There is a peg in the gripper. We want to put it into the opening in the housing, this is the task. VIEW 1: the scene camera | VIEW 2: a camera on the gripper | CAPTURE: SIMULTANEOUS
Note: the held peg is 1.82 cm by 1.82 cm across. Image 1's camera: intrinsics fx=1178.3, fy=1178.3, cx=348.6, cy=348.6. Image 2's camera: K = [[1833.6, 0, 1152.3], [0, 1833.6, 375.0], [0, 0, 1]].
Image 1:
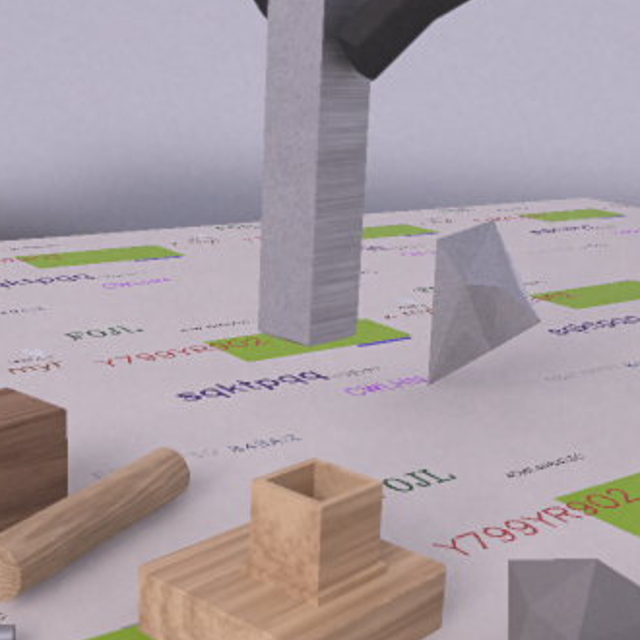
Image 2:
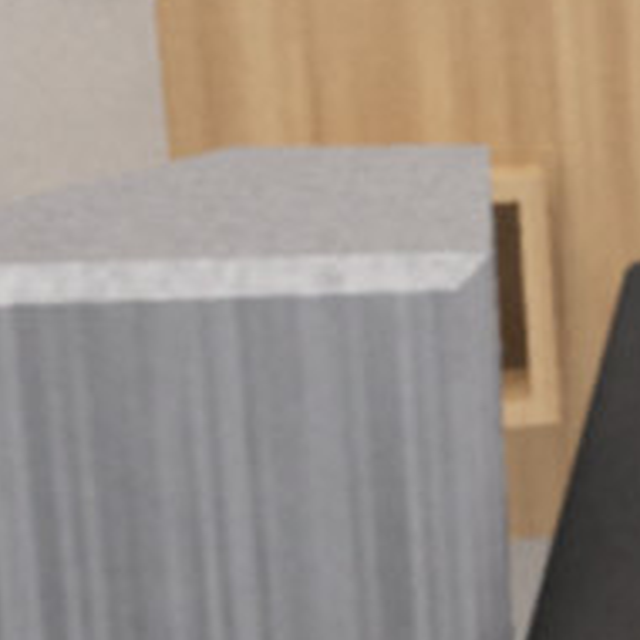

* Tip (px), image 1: (307, 335)
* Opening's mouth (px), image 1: (317, 481)
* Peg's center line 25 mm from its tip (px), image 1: (311, 240)
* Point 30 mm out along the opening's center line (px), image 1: (322, 377)
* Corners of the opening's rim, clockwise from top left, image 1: (264, 480), (315, 461), (370, 481), (320, 502)
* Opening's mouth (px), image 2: (418, 307)
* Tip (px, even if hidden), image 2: (371, 262)
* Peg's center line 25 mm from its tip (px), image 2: (349, 296)
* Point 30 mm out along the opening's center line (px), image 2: (406, 346)
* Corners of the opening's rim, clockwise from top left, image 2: (297, 208), (519, 200), (533, 400), (315, 415)
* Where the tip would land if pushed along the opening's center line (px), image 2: (397, 223)
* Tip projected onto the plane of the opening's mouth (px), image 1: (300, 490)

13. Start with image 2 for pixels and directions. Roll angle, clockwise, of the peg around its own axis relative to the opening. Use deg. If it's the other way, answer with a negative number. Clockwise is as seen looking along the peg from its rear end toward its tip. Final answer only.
1

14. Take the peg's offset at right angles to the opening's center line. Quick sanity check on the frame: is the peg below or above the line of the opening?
Above

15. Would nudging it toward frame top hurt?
Yes

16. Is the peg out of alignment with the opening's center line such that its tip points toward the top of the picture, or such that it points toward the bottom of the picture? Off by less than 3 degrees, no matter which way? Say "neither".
neither

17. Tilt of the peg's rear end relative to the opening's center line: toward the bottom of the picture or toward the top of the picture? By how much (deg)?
0 degrees

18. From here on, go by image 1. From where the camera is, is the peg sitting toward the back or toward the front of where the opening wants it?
front

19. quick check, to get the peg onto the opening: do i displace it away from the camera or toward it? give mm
away from the camera, 7 mm
